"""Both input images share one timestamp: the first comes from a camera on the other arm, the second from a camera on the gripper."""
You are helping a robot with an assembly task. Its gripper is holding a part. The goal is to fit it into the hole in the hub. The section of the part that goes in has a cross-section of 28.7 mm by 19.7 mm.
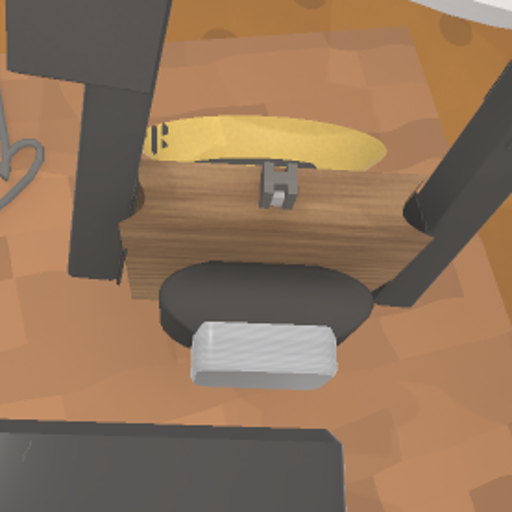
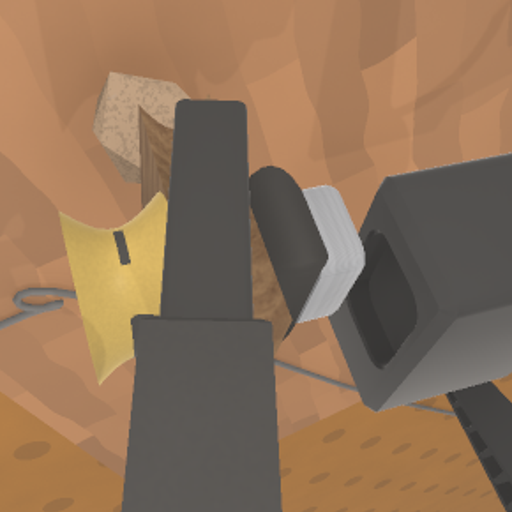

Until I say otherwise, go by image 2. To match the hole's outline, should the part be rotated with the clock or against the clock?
against

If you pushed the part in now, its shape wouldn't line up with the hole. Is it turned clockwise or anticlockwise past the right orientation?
It's turned clockwise past it.

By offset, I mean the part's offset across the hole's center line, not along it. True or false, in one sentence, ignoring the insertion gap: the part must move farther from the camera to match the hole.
True, it must move farther from the camera.

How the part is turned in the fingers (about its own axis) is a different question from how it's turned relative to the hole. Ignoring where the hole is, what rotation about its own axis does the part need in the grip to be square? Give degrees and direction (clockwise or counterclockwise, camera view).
10° counterclockwise

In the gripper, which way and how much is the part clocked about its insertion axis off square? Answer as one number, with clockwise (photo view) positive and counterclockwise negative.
10°

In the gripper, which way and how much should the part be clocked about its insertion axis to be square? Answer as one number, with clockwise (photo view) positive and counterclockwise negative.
-10°

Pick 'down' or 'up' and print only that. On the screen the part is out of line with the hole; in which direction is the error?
up

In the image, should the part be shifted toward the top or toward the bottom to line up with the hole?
Toward the bottom
